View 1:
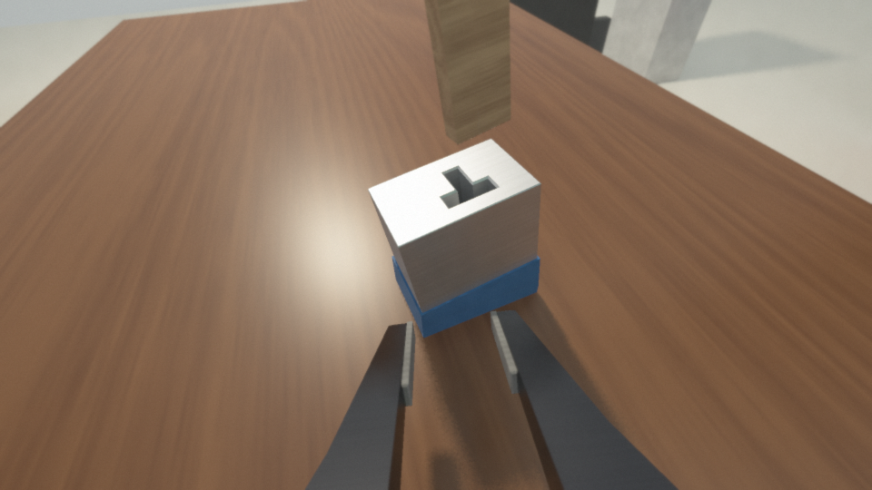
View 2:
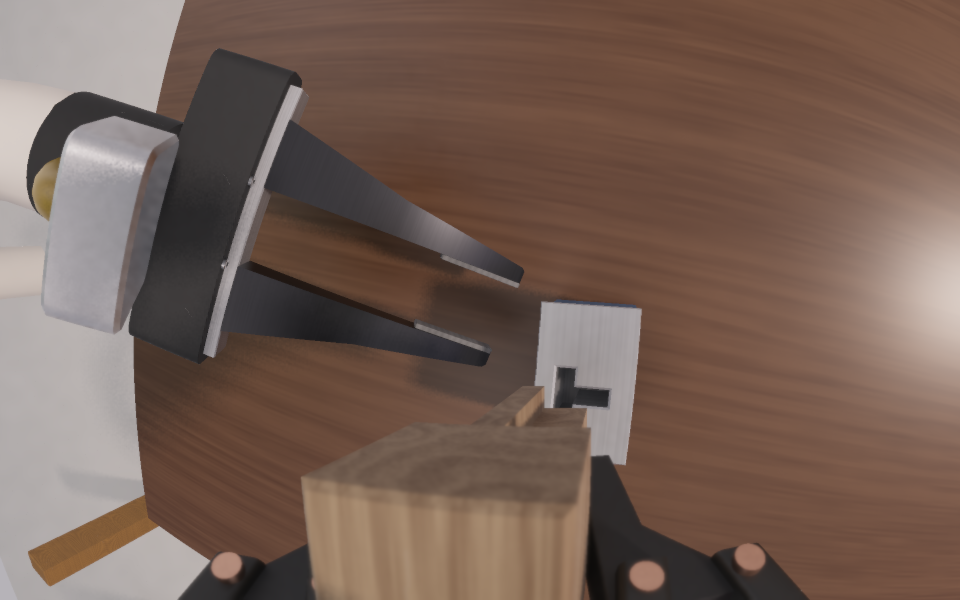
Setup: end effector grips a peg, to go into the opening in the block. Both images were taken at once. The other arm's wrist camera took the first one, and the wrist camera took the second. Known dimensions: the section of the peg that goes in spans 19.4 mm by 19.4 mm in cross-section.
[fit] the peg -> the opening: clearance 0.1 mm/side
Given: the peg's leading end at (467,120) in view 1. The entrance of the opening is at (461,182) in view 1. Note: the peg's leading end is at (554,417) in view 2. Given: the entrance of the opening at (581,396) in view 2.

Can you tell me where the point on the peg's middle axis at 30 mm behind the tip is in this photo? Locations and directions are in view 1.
(455,16)
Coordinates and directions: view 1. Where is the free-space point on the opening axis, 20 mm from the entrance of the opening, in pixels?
(454,137)
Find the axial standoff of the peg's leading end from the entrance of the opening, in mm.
28.1 mm
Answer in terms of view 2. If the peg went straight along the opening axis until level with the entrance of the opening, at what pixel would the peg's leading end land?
(563,402)
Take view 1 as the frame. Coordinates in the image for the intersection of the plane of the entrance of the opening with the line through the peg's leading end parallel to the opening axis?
(475,188)
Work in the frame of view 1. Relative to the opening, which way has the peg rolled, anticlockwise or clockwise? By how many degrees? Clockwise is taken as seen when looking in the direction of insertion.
Anticlockwise, 5.7°
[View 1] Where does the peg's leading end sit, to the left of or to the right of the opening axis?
Right
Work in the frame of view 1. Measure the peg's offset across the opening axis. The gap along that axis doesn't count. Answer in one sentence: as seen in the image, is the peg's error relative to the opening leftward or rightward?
Its error is rightward.
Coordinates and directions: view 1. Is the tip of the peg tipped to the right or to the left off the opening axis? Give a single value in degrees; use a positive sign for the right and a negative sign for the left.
-0.2
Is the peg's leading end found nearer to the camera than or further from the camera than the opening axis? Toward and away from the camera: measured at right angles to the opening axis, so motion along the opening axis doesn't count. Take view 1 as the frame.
Nearer
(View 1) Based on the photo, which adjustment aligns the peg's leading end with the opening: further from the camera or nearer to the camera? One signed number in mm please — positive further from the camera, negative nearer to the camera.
4.6
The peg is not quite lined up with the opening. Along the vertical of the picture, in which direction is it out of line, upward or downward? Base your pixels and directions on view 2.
Downward
